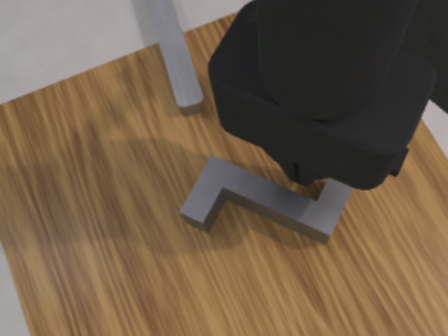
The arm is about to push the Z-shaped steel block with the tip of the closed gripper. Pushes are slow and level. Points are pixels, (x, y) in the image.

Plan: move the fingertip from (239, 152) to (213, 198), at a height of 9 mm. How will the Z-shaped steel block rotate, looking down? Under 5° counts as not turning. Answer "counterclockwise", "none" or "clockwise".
counterclockwise
